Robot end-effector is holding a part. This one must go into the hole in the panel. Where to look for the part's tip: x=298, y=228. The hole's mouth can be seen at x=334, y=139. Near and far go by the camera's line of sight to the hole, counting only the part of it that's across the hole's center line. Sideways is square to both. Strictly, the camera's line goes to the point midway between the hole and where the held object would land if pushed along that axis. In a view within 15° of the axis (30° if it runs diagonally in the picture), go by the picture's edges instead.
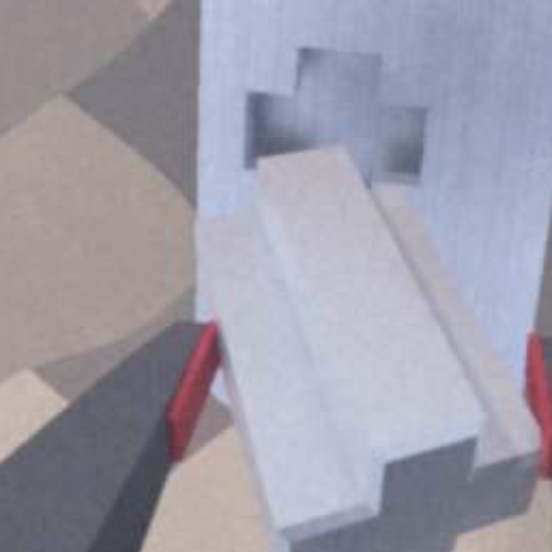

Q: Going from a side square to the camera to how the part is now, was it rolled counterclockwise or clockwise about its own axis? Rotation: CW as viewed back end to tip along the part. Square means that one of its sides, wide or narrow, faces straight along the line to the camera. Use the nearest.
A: clockwise
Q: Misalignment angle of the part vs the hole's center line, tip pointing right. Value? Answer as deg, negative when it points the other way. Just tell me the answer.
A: -29
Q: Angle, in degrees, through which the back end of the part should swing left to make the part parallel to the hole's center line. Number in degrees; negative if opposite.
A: 29
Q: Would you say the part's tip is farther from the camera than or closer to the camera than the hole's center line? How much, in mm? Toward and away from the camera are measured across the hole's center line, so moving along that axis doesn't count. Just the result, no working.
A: farther, 5 mm
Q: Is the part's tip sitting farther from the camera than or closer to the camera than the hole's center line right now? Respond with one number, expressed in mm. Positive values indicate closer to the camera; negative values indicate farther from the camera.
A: -5
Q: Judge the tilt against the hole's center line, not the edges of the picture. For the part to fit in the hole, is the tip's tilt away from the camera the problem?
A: No
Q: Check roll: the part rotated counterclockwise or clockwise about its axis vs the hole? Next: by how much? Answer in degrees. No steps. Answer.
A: counterclockwise, 4 deg
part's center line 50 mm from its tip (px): x=410, y=506
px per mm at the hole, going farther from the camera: 4.7
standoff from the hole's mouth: 36 mm
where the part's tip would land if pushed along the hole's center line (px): x=324, y=158
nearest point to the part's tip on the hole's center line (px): x=309, y=204
